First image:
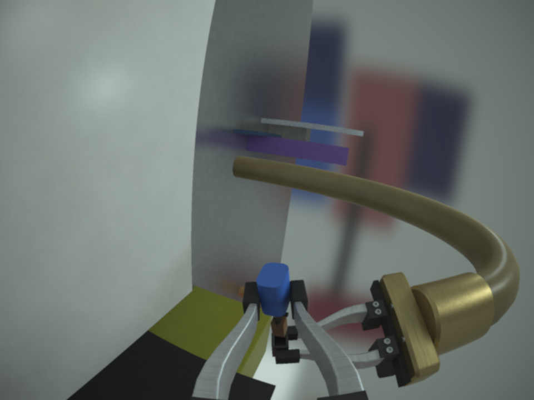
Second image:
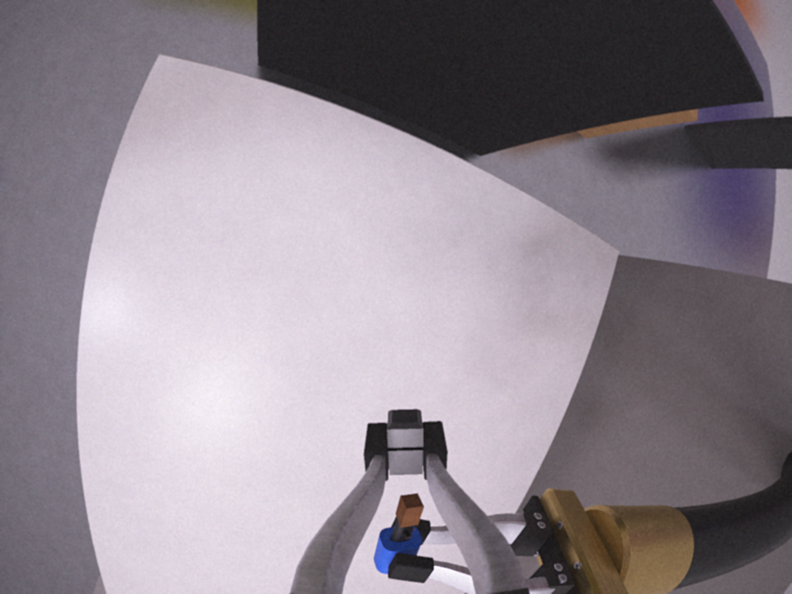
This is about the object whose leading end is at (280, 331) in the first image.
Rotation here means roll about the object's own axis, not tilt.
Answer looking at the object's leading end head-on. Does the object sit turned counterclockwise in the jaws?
yes

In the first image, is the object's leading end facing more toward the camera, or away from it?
away
